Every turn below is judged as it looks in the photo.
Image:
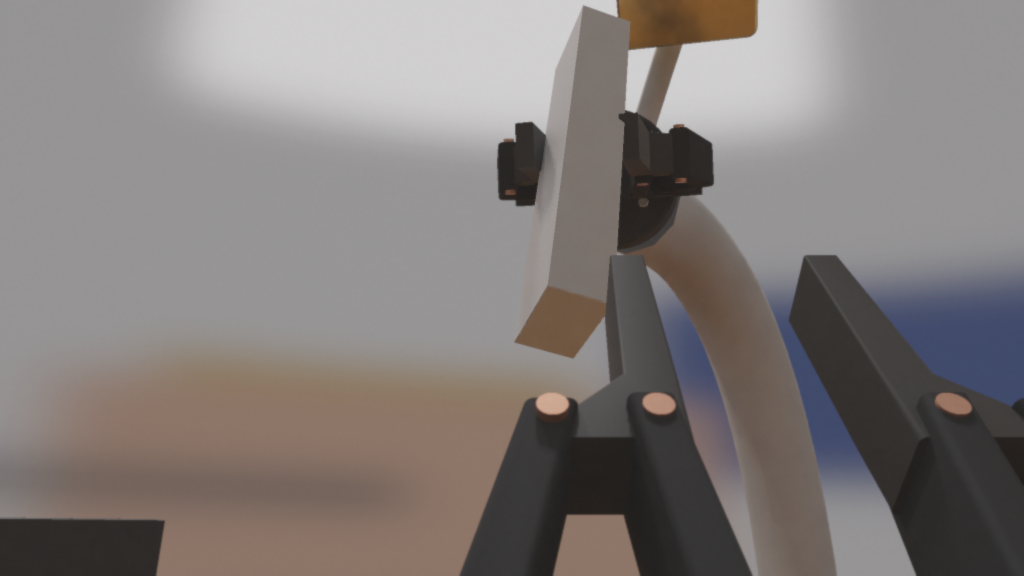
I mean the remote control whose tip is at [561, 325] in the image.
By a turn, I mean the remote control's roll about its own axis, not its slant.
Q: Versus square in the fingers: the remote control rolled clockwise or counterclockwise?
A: Clockwise
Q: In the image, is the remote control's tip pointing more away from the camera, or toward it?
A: Toward
